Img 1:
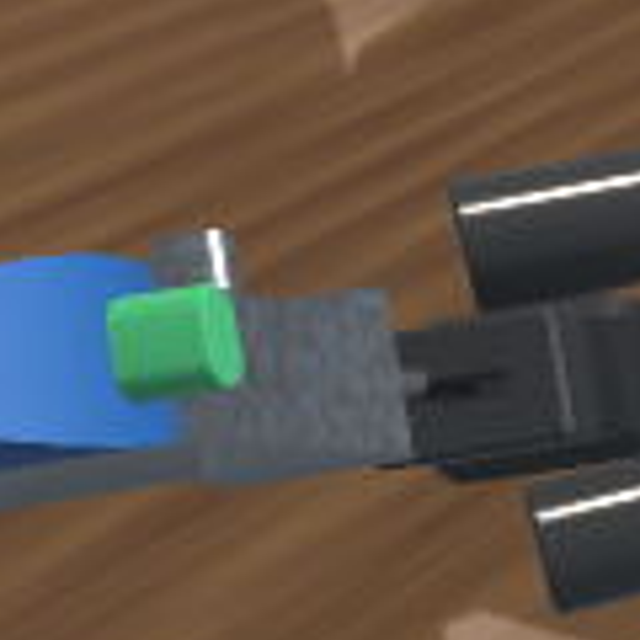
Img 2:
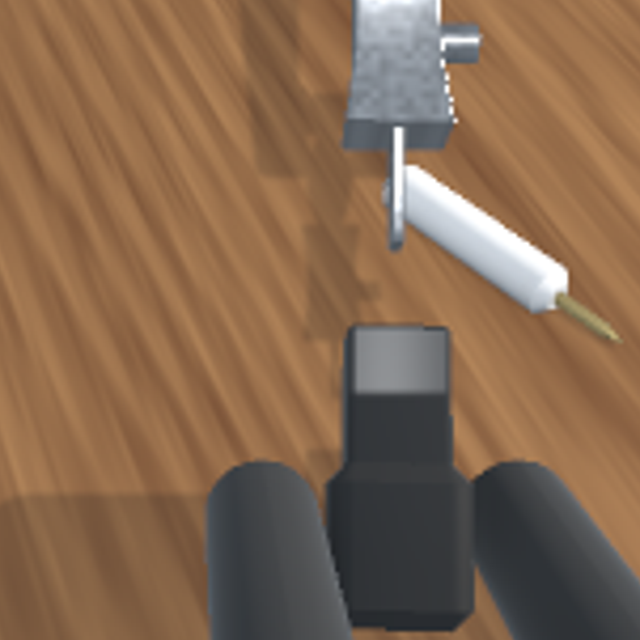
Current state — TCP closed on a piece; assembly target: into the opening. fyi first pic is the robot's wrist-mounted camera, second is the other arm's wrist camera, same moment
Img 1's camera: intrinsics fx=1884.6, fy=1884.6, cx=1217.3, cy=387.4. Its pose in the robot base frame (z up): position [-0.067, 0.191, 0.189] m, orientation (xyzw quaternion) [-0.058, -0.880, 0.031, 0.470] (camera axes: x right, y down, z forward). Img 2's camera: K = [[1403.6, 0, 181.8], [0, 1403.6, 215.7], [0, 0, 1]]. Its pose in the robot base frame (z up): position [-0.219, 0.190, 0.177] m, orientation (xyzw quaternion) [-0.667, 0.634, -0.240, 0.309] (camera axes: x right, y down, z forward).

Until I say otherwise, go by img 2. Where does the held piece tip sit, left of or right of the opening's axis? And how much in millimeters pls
0.2 mm right
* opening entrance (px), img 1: (462, 388)
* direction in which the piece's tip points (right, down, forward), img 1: [0.00, 0.00, 1.00]
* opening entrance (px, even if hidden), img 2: (394, 333)
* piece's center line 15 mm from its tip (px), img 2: (395, 82)
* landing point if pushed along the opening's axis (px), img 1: (444, 387)
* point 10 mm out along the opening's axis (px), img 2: (393, 219)
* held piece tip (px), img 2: (396, 246)
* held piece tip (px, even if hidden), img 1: (388, 387)
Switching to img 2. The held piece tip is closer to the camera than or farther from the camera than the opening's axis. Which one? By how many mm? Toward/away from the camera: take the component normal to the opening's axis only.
1.1 mm farther
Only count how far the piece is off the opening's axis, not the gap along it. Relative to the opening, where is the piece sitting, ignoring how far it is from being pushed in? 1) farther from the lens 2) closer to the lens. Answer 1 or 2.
1
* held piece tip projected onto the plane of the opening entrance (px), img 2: (396, 335)
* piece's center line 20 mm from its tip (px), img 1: (203, 386)
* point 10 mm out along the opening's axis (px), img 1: (391, 388)
